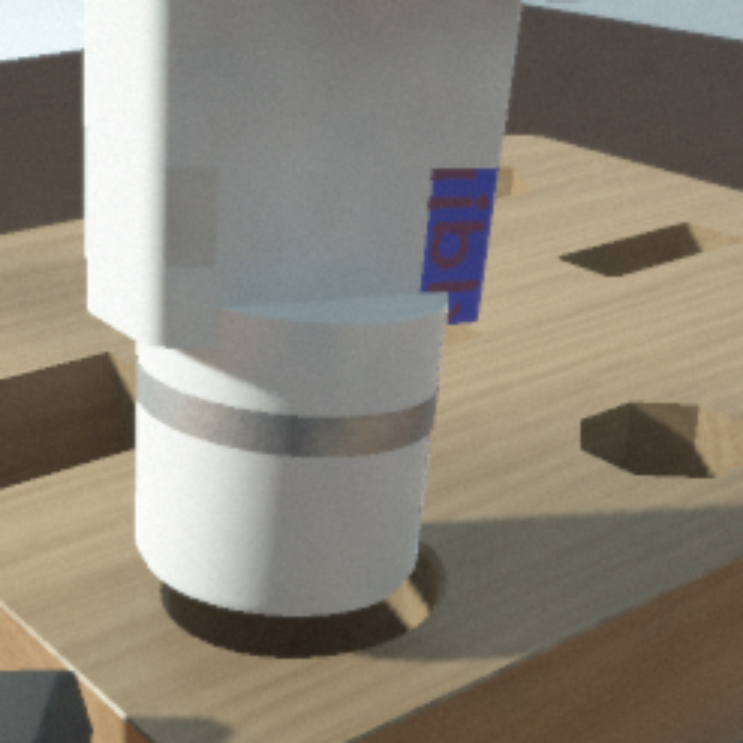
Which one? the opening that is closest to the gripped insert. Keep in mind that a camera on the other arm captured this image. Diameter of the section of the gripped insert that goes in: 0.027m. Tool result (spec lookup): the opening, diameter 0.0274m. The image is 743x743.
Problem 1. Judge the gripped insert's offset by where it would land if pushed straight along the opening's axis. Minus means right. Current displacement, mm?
3 mm

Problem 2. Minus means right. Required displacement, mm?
-3 mm

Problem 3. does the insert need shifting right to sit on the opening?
yes

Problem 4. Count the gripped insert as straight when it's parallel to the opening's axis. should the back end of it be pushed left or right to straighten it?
left

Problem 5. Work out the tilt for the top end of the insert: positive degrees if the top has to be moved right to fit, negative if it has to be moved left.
-7°

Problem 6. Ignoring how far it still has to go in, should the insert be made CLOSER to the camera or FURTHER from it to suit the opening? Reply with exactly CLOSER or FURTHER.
FURTHER

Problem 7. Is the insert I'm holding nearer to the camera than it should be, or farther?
It's nearer than it should be.

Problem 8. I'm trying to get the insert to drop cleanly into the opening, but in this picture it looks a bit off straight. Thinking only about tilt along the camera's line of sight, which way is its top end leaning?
Away from the camera

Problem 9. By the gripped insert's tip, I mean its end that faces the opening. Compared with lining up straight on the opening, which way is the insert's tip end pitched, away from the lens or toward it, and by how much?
Toward the lens, 4°

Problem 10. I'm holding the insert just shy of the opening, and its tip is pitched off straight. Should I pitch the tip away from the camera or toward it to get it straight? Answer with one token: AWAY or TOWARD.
AWAY
